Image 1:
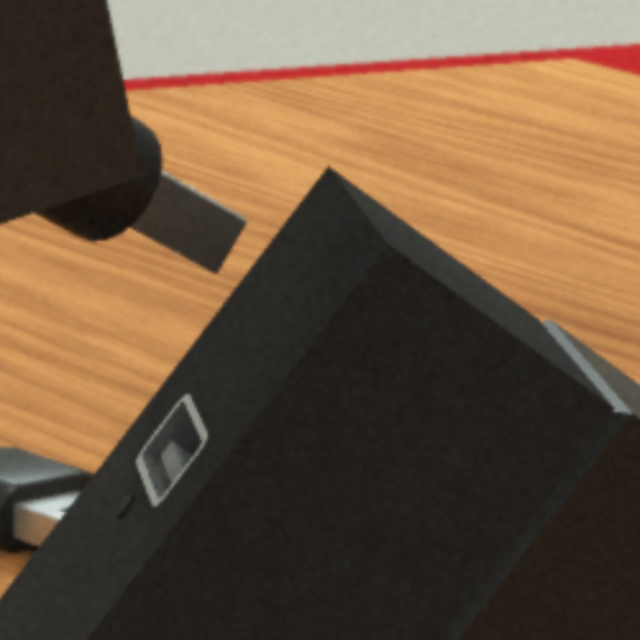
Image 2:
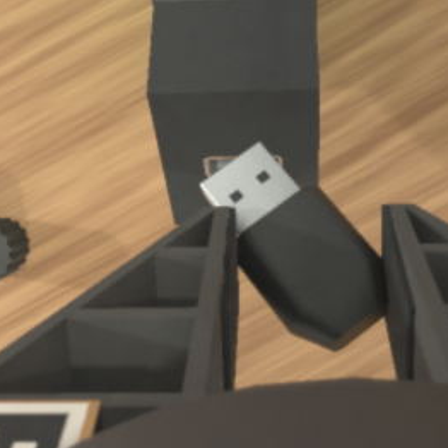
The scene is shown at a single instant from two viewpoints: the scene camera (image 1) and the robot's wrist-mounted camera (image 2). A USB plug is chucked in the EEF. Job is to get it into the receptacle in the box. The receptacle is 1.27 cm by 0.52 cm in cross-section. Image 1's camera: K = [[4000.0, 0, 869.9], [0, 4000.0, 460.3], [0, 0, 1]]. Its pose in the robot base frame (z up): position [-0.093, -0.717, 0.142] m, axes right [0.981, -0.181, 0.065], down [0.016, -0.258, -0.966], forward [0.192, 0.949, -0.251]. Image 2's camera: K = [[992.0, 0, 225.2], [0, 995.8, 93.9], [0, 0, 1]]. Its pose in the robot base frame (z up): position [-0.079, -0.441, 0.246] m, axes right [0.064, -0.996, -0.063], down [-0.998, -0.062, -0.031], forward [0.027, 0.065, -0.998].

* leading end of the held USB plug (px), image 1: (180, 217)
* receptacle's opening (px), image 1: (171, 449)
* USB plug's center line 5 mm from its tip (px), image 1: (137, 193)
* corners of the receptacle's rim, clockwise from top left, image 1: (183, 399), (203, 443), (159, 501), (141, 455)
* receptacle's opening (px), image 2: (243, 166)
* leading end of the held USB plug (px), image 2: (231, 168)
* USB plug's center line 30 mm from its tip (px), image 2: (346, 308)
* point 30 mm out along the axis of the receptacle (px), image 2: (242, 322)
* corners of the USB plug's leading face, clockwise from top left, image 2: (199, 183), (259, 140), (263, 153), (204, 195)
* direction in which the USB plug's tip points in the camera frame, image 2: [-0.56, -0.65, 0.51]
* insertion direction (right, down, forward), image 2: [0.01, -0.80, 0.60]
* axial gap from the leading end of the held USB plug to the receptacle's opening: 9.4 mm
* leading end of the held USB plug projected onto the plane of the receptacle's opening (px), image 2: (232, 121)
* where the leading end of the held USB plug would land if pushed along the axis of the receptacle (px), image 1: (286, 292)
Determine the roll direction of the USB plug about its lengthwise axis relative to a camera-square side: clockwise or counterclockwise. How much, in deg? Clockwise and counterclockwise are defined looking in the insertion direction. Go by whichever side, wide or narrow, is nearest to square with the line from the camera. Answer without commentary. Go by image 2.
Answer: clockwise, 9°
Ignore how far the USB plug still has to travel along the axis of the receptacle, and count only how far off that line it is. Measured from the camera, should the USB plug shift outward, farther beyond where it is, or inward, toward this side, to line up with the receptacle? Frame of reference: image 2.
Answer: Outward
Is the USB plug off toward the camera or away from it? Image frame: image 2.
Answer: toward
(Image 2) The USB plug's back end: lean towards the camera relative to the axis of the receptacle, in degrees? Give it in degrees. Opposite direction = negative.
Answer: 1
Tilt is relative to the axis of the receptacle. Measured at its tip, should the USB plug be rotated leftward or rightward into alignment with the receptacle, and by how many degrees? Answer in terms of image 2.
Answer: Rightward, 35°
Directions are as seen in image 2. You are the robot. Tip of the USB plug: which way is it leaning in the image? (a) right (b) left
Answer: b
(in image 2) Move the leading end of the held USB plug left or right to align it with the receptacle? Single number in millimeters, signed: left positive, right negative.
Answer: -2.0
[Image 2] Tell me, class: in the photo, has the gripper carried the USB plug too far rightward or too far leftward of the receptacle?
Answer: It has carried it too far leftward.
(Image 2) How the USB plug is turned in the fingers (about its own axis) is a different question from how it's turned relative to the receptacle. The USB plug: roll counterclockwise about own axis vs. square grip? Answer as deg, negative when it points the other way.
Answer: 8
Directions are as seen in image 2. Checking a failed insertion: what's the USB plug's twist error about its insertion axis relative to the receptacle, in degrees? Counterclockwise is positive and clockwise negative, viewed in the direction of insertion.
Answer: 8°
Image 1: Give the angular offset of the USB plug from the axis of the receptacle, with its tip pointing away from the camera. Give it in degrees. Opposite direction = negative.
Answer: 35
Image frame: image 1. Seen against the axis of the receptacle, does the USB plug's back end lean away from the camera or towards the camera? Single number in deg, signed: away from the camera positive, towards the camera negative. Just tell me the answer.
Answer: -35
